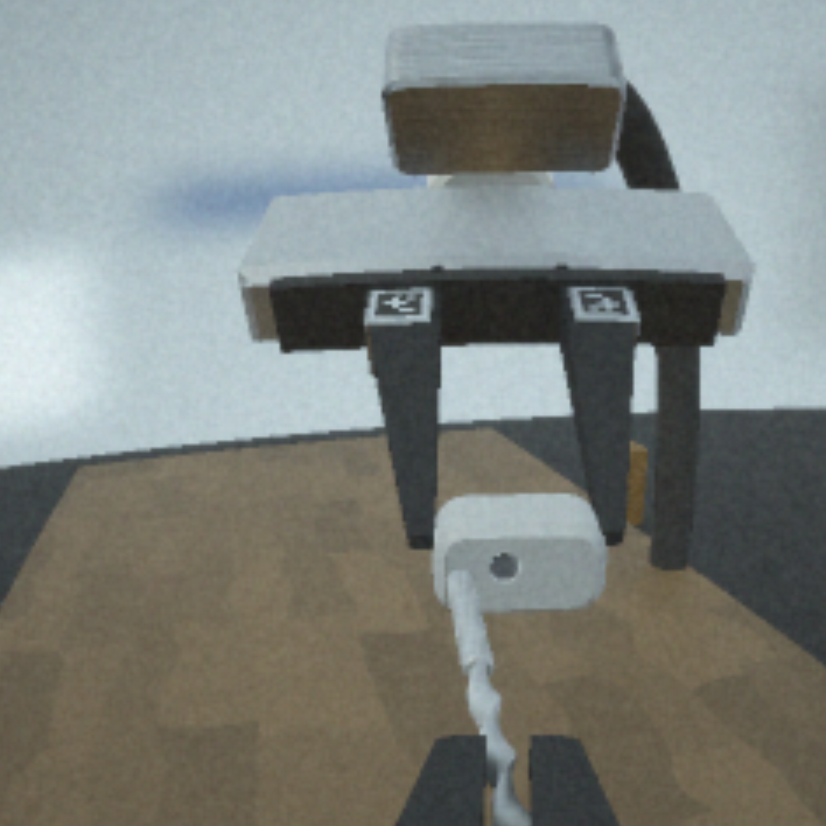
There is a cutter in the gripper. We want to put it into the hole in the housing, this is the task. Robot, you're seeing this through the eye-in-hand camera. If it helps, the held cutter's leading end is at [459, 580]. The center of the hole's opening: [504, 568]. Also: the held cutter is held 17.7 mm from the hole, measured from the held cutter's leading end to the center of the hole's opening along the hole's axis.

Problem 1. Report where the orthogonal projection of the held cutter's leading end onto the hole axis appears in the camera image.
[509, 617]
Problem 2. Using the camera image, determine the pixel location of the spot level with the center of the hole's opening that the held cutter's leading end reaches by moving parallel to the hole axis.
[459, 535]
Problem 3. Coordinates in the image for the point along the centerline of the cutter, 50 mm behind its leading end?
[506, 796]
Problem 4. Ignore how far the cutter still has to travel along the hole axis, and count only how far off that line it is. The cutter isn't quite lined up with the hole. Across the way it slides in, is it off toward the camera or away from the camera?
toward
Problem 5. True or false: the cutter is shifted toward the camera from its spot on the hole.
True
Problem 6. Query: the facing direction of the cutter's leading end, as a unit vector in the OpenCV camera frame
[-0.14, -0.43, 0.89]
